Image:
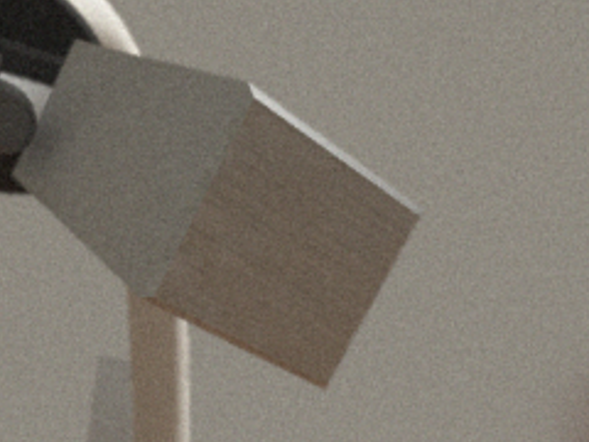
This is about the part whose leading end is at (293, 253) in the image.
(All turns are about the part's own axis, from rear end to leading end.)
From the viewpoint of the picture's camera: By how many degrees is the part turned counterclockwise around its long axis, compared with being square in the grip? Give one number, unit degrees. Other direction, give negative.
-17

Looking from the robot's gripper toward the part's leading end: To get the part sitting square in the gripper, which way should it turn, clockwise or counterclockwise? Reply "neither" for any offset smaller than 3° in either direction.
clockwise
